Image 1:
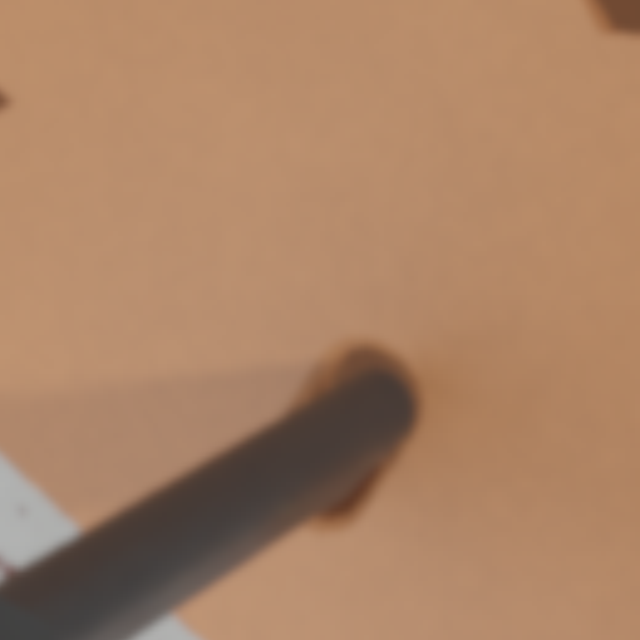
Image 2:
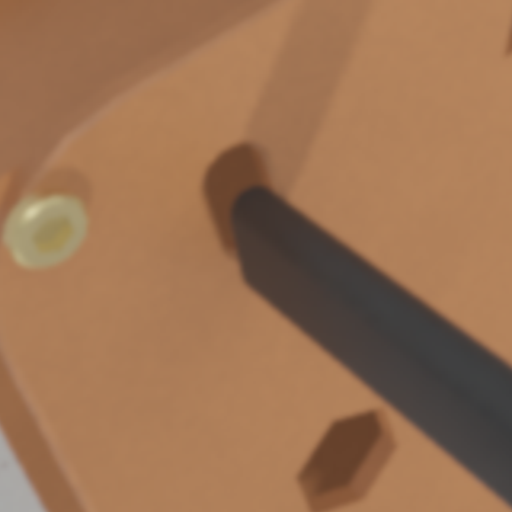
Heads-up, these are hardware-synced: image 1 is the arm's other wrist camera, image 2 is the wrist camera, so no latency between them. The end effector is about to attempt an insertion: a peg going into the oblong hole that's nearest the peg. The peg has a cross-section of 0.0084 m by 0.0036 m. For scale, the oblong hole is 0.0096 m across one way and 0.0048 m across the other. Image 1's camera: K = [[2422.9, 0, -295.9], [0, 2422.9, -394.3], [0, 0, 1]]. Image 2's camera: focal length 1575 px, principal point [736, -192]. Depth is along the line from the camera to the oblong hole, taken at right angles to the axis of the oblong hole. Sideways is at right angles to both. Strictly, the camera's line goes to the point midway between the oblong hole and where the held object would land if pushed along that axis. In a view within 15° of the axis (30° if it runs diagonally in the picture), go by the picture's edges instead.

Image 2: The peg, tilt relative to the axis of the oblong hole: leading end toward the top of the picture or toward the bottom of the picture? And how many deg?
down, 1 deg
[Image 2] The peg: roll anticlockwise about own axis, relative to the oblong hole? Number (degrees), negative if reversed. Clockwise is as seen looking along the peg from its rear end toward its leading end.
-11
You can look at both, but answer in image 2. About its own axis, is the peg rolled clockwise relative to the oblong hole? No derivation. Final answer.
yes
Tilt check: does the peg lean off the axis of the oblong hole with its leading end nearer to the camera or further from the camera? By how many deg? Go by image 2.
further, 7 deg
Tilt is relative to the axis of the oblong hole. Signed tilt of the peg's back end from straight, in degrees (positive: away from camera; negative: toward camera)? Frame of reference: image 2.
-7°
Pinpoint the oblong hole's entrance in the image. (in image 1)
[340, 435]
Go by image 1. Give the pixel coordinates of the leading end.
[349, 436]
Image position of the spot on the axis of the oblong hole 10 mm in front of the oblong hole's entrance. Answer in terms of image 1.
[262, 467]
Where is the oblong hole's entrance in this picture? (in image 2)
[246, 201]
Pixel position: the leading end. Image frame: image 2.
[259, 237]
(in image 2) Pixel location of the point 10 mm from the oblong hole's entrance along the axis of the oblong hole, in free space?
[319, 262]
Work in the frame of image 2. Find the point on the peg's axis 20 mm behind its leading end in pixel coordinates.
[404, 351]
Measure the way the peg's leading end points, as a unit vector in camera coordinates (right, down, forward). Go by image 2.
[-0.68, -0.17, 0.71]
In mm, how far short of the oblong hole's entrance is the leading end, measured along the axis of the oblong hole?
2.7 mm
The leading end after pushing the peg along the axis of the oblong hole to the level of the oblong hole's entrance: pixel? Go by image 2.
[240, 221]
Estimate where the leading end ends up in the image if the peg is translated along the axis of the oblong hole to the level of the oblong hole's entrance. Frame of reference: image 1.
[369, 428]
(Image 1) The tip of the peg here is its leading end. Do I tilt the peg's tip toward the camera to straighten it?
No.
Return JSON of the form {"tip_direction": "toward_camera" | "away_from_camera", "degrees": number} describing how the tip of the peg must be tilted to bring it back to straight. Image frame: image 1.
{"tip_direction": "away_from_camera", "degrees": 5}
